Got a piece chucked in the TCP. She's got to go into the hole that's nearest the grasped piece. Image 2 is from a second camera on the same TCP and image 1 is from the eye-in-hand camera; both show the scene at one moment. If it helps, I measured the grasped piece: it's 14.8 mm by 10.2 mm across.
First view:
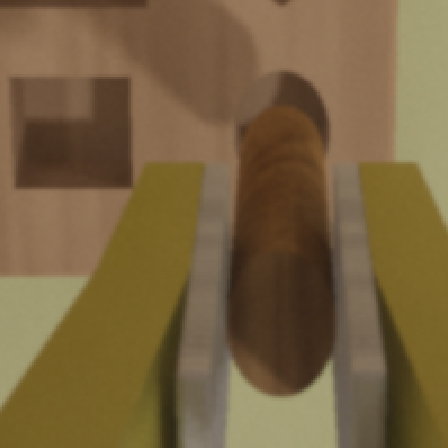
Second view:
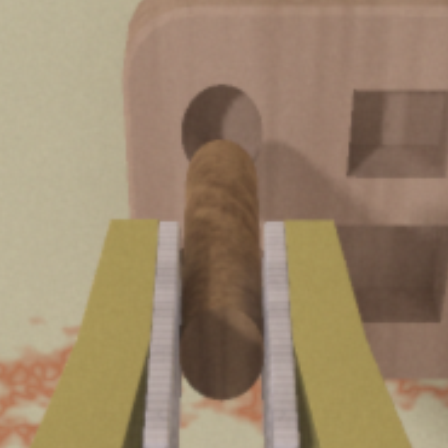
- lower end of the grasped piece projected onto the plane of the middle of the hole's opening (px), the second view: (221, 139)
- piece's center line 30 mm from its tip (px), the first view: (281, 290)
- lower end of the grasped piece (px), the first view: (281, 164)
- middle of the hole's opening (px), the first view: (281, 133)
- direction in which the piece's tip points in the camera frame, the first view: [0.00, -0.22, 0.98]
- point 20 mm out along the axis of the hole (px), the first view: (281, 201)
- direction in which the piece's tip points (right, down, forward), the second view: [0.00, -0.62, 0.78]
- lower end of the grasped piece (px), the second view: (221, 184)
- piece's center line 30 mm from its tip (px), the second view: (221, 320)
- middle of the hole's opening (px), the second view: (222, 134)
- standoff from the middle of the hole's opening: 12 mm

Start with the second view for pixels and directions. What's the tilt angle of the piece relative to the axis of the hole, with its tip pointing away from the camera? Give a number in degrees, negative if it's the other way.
0

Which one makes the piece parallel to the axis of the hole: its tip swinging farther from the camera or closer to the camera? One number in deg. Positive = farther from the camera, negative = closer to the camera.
0
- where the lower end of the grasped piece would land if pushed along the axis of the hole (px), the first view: (281, 126)

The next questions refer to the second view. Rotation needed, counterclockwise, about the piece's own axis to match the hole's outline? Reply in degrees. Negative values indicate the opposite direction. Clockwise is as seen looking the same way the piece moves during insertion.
0
